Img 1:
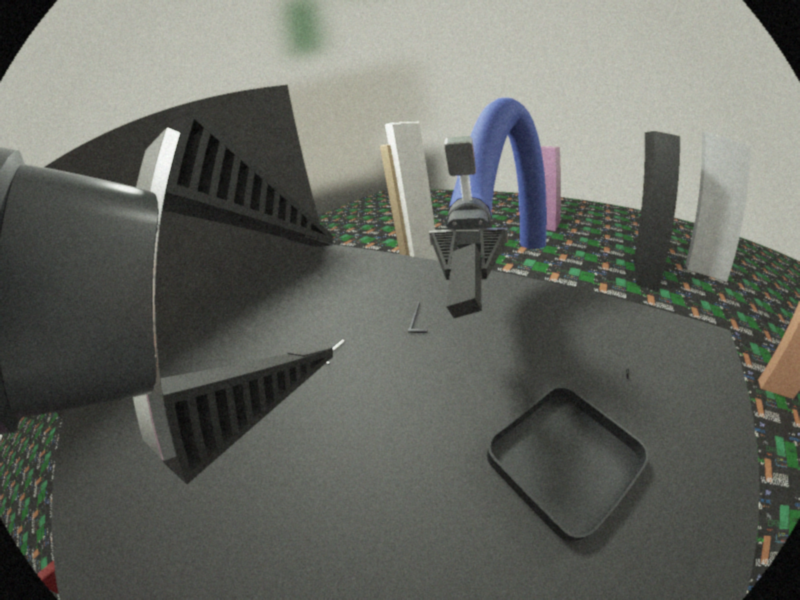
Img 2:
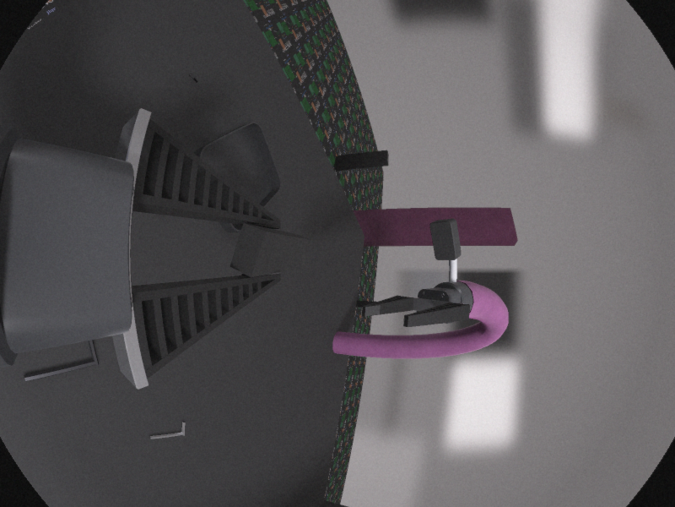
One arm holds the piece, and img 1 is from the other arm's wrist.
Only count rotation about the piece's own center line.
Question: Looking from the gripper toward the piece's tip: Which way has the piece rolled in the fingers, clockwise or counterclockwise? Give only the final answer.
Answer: Clockwise
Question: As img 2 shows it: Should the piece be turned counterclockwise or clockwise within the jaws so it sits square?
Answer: Counterclockwise
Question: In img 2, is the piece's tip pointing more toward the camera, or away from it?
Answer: Away
